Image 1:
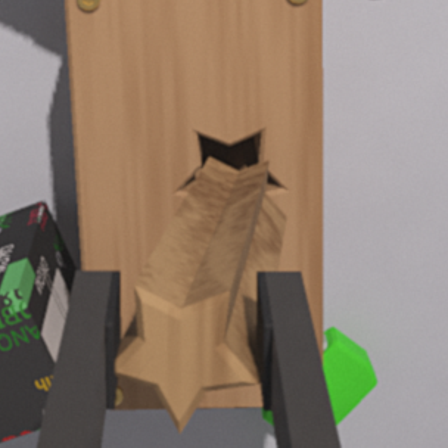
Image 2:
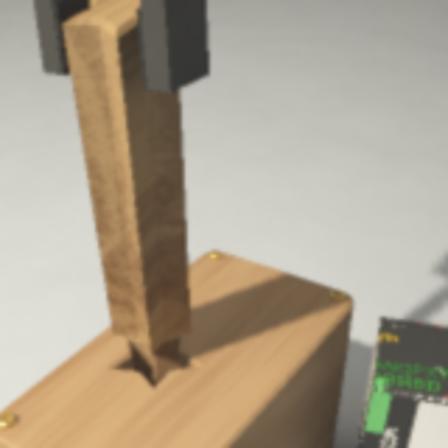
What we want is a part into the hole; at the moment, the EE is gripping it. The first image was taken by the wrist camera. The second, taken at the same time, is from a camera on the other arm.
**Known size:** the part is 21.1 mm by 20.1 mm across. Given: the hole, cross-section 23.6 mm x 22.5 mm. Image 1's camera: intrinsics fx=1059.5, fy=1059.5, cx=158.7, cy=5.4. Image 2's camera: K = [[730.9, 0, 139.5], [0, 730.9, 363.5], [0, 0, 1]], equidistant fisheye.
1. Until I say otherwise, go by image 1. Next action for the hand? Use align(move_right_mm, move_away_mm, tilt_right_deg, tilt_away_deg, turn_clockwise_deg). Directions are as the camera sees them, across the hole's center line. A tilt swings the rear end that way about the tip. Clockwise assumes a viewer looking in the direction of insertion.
align(-1.4, -1.7, 6, 12, -2)
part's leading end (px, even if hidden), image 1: (239, 198)
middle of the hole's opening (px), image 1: (230, 175)
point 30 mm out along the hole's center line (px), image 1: (236, 236)
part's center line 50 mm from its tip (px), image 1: (214, 264)
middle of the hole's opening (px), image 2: (154, 357)
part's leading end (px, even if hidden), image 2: (152, 327)
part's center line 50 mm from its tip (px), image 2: (137, 181)
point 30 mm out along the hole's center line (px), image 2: (149, 263)
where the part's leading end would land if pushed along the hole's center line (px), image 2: (154, 352)
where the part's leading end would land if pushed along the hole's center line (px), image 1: (237, 181)
